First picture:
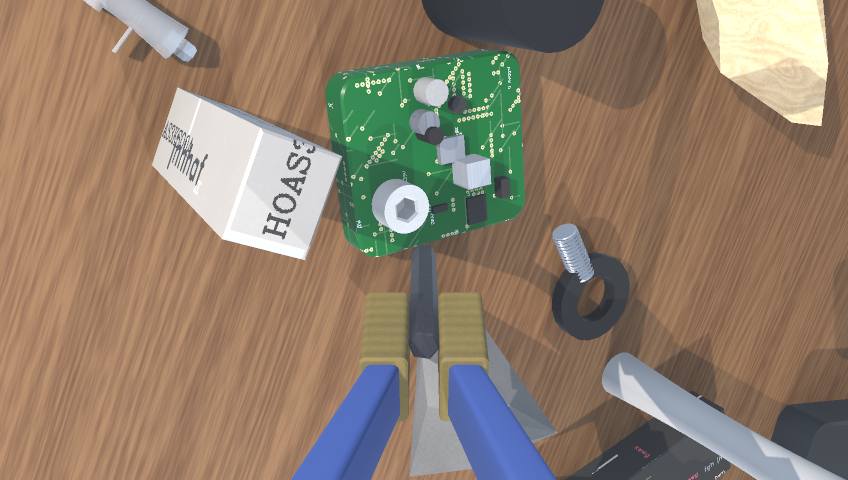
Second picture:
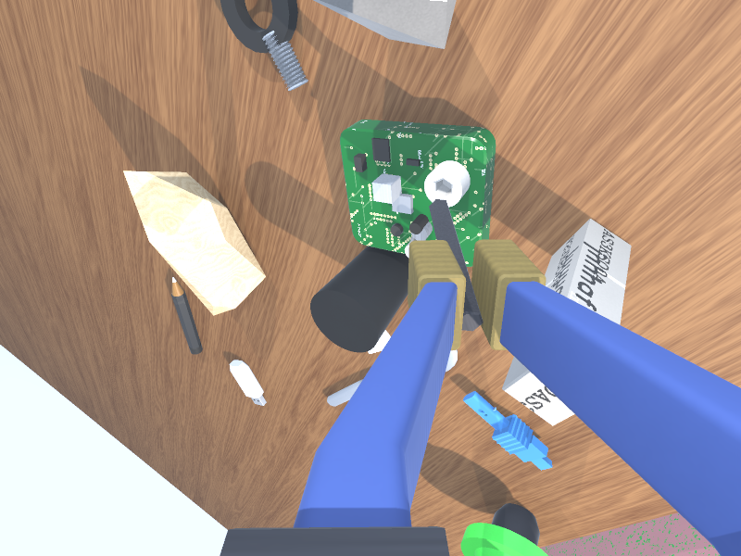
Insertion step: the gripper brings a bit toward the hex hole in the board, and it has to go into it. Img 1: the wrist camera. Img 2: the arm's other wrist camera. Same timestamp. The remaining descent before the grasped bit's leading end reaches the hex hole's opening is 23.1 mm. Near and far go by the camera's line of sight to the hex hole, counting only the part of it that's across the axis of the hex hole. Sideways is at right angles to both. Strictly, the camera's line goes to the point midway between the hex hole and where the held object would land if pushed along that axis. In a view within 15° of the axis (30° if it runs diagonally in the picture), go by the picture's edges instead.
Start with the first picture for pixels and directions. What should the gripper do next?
Tilt the bit's tail end 16.5° toward the top of the picture and 24.1° away from the viewer, pivoting on its tip. Turn it 16.8° clockwise, as seen from its tail end. Shift the bit 8.9 mm toward the top of the picture and 2.6 mm away from the viewer. Then slide it straight in.
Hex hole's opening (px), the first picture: [407, 209]
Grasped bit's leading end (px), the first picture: [423, 254]
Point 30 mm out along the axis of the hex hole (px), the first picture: [460, 236]
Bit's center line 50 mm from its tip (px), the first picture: [423, 339]
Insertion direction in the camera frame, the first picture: [-0.48, -0.27, 0.83]
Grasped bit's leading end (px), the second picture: [438, 206]
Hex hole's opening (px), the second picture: [442, 189]
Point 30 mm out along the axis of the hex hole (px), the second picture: [408, 227]
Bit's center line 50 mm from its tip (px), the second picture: [467, 313]
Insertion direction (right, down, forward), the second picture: [0.48, -0.55, 0.68]
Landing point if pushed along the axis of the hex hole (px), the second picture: [463, 178]
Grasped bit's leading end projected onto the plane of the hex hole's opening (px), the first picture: [386, 232]

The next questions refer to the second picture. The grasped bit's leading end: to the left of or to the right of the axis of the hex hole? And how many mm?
Right, 3.0 mm

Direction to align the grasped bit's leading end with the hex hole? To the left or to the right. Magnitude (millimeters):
Left, 3.0 mm
